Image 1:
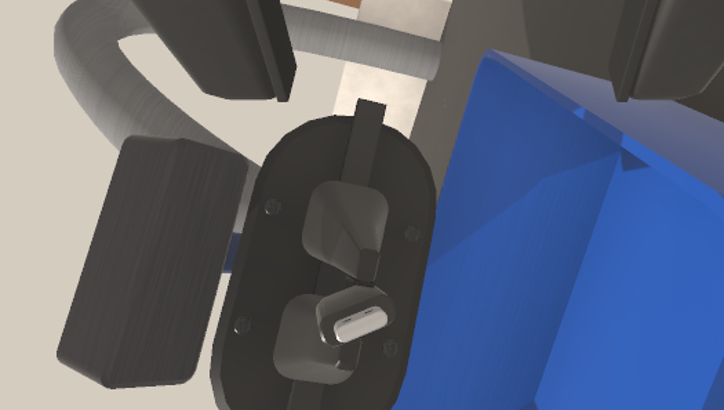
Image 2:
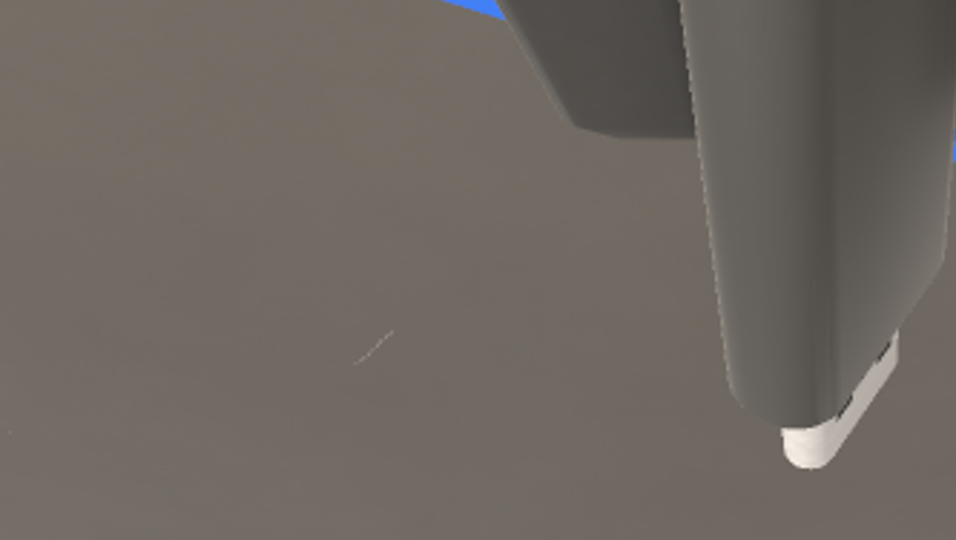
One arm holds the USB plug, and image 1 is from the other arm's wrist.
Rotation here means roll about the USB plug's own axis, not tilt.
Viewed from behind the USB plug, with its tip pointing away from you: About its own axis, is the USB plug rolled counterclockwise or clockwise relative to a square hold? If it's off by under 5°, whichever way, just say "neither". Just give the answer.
clockwise
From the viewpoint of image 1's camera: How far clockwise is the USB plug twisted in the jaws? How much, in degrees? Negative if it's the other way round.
-31
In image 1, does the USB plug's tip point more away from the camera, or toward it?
toward
